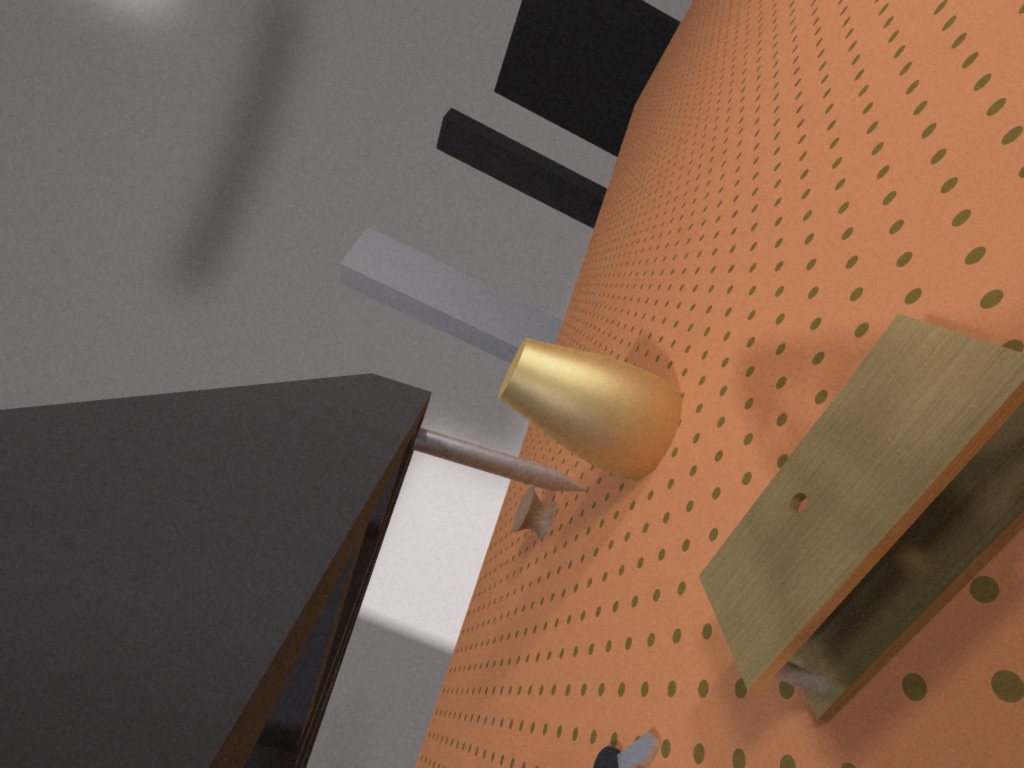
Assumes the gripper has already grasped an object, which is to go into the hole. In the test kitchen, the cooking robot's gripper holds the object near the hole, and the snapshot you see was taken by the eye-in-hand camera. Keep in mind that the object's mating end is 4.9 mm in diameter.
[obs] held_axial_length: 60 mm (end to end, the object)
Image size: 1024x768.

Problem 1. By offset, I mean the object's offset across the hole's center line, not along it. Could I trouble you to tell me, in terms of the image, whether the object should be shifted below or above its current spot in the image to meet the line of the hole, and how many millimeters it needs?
Above, 18 mm
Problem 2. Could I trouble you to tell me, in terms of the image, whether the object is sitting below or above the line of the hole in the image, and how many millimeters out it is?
Below, 18 mm
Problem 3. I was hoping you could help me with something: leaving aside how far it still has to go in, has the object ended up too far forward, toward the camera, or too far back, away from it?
forward
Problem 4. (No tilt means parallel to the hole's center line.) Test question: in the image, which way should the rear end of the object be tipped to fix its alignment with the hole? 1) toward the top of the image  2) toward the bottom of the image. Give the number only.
1
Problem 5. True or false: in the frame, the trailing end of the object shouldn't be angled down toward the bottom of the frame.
True
